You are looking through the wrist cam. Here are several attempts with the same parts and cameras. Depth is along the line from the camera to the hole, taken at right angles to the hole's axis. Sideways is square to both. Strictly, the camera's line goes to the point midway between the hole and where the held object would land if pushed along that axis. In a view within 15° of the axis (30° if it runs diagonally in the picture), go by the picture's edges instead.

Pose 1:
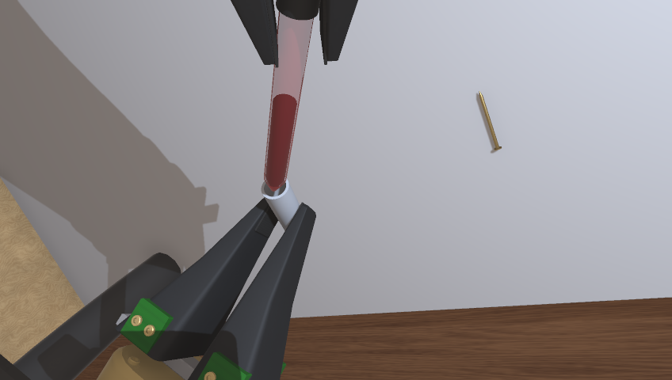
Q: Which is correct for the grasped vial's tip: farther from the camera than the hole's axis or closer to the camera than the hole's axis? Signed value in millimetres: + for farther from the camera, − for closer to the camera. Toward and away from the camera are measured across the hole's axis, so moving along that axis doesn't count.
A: -2
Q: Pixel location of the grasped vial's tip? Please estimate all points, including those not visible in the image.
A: [273, 189]
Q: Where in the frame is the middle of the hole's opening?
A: [275, 186]
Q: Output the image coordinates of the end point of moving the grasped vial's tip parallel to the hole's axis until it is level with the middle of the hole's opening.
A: [274, 191]
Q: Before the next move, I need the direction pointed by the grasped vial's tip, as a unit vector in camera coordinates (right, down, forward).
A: [-0.20, 0.57, 0.80]

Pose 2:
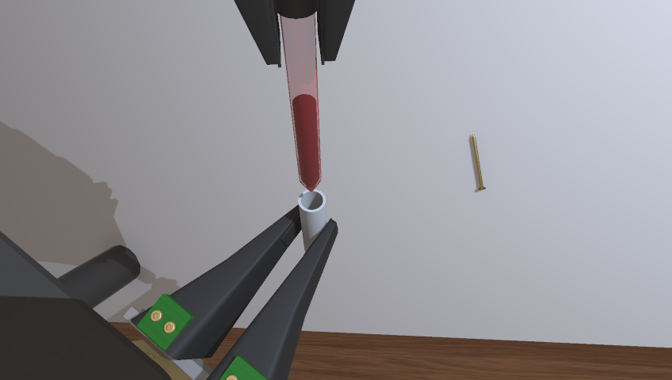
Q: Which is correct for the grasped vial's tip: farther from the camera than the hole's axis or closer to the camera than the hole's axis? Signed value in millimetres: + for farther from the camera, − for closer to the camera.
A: 0
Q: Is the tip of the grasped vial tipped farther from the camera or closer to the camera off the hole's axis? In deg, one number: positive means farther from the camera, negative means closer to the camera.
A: 0
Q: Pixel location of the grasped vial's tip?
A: [311, 189]
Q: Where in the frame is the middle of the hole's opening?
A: [312, 200]
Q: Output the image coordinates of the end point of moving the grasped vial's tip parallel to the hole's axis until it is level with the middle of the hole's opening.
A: [312, 200]
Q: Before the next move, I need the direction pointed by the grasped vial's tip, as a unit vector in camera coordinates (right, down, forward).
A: [-0.01, 0.57, 0.82]

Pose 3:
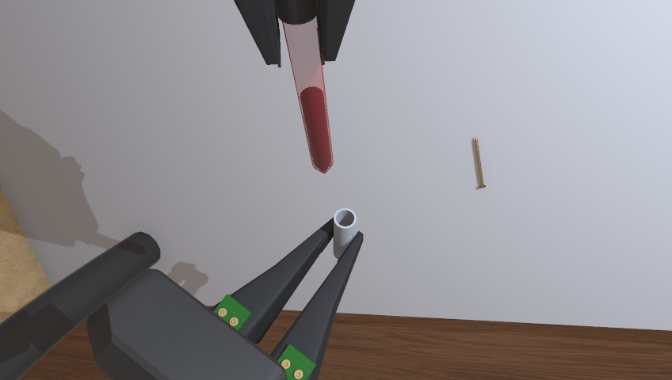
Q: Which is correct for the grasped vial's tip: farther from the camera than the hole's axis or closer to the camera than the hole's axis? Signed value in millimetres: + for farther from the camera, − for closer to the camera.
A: -1
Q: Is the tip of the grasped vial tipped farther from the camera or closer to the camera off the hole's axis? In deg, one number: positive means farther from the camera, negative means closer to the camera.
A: 4
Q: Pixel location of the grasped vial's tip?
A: [324, 171]
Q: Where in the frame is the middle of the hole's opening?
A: [345, 218]
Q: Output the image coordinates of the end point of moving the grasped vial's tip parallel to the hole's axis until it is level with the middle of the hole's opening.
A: [325, 219]
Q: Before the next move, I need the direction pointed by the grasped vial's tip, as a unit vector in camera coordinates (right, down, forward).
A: [0.05, 0.46, 0.89]

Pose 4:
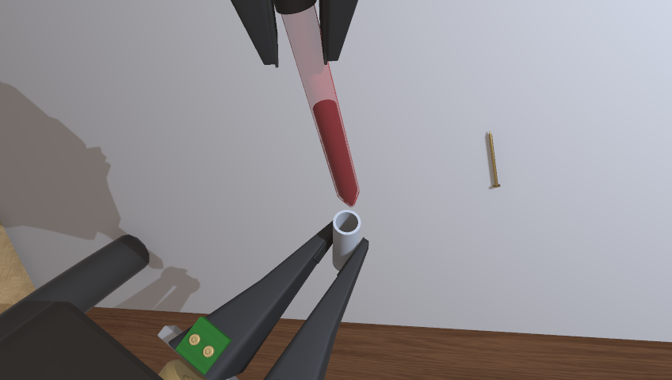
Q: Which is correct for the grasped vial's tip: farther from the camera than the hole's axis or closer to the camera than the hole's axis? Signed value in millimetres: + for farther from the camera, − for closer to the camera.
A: 0
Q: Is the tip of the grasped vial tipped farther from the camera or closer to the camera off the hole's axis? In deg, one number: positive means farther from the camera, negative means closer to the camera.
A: -10
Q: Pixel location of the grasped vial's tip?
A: [351, 205]
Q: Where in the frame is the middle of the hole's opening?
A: [346, 222]
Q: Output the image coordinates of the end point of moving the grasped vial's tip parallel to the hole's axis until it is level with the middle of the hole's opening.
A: [350, 221]
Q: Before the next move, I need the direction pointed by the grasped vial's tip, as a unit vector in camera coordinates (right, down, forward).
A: [0.20, 0.66, 0.72]

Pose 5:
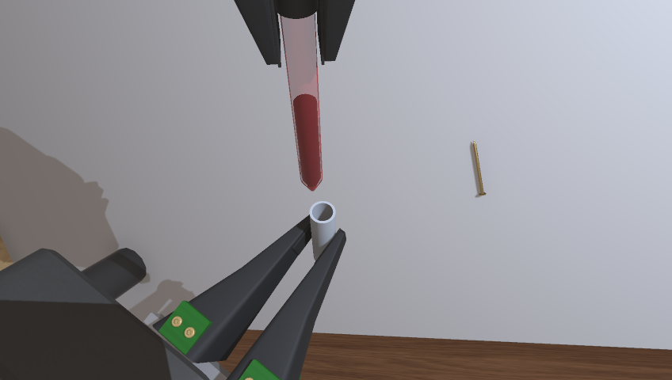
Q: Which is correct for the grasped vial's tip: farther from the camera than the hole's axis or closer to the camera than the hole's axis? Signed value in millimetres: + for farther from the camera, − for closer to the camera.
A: -1
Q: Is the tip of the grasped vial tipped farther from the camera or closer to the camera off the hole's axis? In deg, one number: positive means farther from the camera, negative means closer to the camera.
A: 0
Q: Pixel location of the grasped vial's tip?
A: [312, 189]
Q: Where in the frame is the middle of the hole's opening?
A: [322, 211]
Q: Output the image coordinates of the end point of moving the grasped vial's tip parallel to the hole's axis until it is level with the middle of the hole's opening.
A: [314, 213]
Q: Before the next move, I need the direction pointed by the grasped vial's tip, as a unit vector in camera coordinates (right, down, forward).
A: [0.00, 0.57, 0.82]

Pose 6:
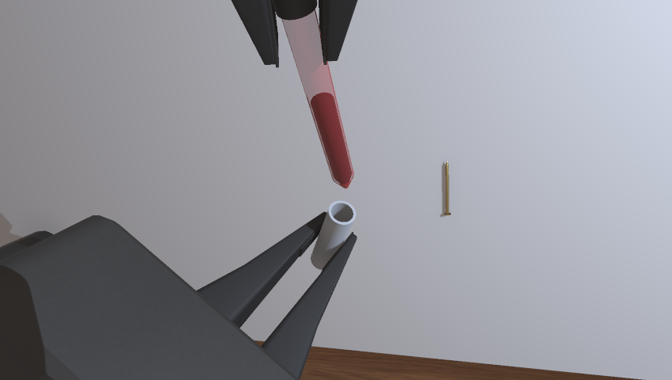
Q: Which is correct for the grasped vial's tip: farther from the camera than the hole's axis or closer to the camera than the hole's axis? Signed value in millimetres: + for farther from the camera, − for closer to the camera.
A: 7
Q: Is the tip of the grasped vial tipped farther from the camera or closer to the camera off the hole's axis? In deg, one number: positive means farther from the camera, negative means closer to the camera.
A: 10
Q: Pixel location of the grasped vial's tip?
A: [345, 186]
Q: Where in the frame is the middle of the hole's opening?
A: [342, 212]
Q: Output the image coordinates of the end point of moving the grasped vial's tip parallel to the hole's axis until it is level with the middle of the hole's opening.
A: [340, 199]
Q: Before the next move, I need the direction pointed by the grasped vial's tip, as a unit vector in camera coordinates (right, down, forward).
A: [0.17, 0.55, 0.81]

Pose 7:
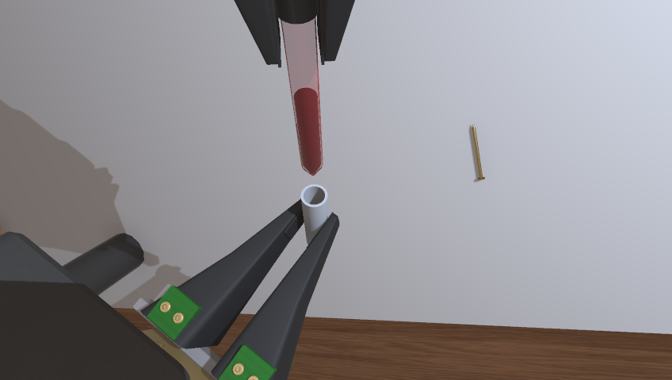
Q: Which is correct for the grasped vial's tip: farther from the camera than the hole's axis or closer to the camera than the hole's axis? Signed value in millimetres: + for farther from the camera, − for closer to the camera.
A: 4
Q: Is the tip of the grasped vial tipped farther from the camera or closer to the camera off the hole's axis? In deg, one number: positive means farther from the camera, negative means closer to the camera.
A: 4
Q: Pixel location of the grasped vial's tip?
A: [313, 173]
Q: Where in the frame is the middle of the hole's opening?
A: [314, 195]
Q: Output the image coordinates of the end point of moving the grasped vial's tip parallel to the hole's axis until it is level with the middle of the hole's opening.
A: [314, 188]
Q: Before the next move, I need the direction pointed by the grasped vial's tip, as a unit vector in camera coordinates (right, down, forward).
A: [0.00, 0.47, 0.88]

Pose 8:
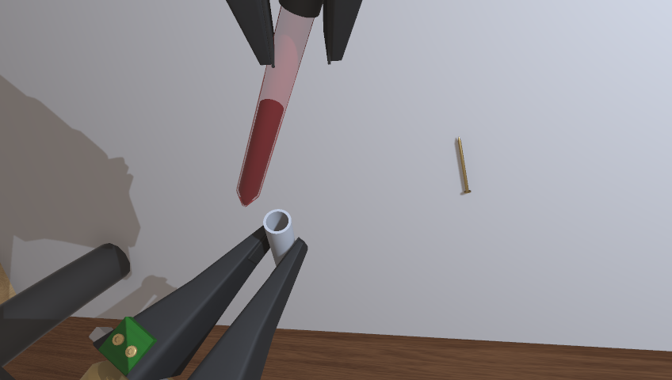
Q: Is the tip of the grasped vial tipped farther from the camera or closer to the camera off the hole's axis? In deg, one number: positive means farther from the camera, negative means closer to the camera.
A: -3
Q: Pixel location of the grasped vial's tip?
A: [244, 204]
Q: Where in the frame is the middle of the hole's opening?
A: [277, 221]
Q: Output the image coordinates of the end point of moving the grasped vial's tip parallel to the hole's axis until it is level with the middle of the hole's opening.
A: [251, 224]
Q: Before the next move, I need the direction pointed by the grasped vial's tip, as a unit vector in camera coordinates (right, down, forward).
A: [-0.33, 0.65, 0.68]
